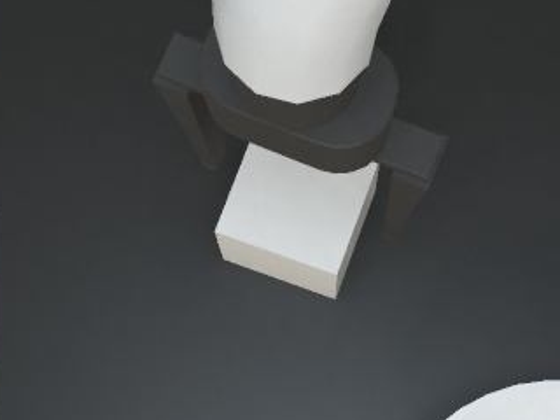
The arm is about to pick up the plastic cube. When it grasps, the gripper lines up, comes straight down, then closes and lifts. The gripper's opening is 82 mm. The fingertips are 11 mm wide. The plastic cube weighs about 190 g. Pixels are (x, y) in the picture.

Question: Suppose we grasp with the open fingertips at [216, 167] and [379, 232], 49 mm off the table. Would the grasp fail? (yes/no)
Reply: no
